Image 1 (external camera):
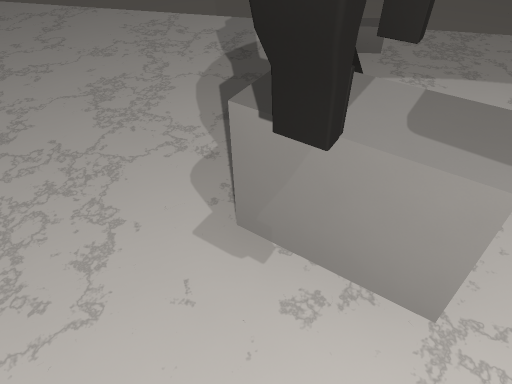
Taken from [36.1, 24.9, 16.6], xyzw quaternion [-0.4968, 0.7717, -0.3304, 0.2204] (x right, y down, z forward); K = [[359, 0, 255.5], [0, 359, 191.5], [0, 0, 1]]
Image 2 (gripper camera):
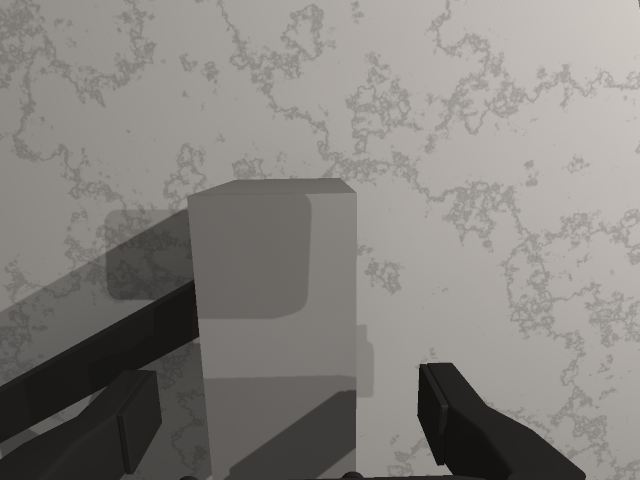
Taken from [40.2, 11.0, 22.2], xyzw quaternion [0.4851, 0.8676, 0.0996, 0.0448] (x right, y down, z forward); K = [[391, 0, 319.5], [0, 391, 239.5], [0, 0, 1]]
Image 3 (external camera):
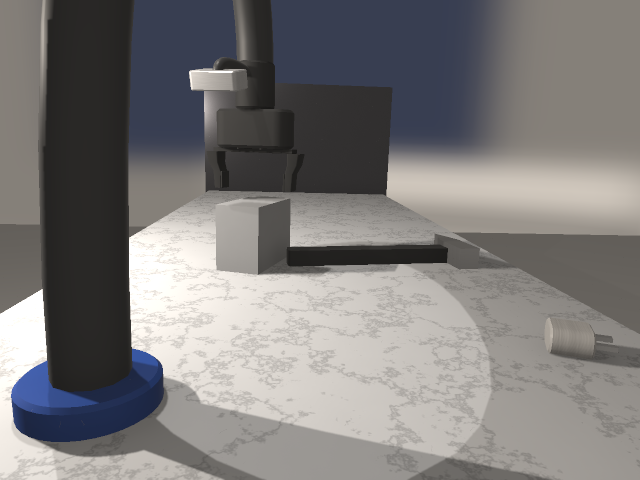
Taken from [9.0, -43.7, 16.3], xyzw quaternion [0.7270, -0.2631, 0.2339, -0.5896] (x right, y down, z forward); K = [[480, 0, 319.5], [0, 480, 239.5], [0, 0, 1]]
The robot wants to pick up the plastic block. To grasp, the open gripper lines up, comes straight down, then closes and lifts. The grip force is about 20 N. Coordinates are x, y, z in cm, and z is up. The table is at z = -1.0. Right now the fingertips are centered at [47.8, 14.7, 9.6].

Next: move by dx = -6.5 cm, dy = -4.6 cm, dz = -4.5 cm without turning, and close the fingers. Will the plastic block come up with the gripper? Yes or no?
No

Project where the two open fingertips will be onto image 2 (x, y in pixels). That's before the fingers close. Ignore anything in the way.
[172, 166] and [390, 162]
